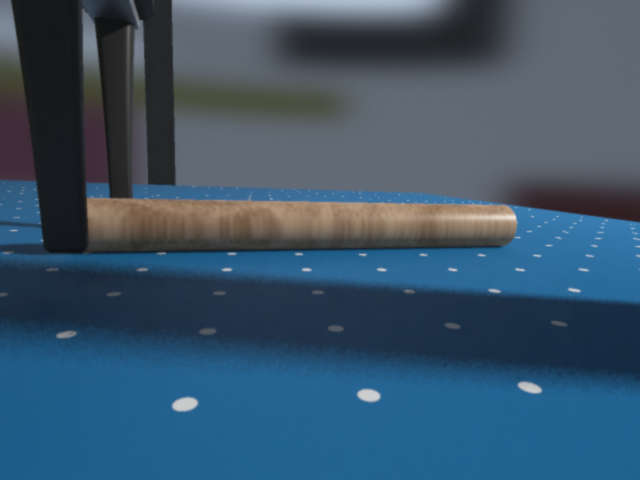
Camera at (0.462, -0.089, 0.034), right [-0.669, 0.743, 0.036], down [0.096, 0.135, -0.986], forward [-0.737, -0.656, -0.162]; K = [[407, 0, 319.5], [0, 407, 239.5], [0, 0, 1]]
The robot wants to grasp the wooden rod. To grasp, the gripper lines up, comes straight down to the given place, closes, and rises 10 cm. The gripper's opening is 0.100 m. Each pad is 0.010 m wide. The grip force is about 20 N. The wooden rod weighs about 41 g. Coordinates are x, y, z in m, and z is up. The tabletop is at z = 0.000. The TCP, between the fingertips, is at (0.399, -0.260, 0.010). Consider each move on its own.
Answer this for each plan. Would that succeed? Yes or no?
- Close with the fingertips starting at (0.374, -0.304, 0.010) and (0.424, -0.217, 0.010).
Yes
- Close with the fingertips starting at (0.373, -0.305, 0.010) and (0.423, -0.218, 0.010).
Yes
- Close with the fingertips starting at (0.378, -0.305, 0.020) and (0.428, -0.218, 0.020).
No
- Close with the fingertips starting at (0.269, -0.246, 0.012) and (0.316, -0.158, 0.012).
Yes
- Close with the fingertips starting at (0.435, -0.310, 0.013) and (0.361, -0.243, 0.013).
No
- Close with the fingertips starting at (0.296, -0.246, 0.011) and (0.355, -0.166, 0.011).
Yes
